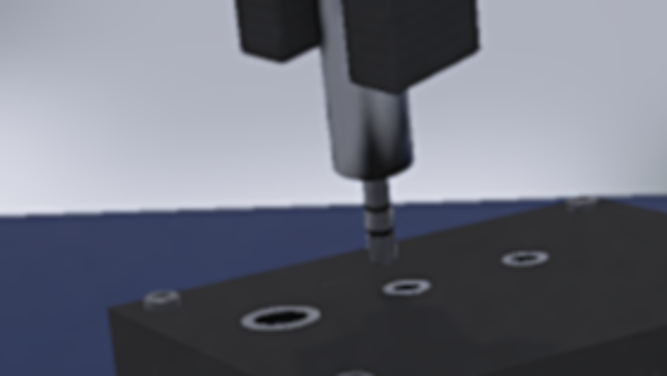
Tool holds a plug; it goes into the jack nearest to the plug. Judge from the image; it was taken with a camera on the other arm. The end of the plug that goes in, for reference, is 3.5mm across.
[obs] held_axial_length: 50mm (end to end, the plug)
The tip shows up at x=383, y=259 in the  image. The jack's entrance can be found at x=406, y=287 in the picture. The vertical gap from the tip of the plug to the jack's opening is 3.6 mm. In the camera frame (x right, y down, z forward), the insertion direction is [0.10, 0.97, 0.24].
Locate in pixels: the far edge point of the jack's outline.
x=406, y=283

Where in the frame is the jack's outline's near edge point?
x=407, y=291

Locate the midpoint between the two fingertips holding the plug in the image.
x=358, y=53

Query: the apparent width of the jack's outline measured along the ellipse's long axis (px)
29 px

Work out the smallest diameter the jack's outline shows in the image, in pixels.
7 px

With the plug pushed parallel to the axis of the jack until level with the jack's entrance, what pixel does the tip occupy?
x=385, y=286

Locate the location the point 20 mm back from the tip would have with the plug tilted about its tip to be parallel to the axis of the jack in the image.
x=368, y=106

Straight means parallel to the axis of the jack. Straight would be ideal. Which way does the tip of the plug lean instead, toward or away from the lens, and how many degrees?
Away from the lens, 15°

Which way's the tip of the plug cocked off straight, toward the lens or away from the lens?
Away
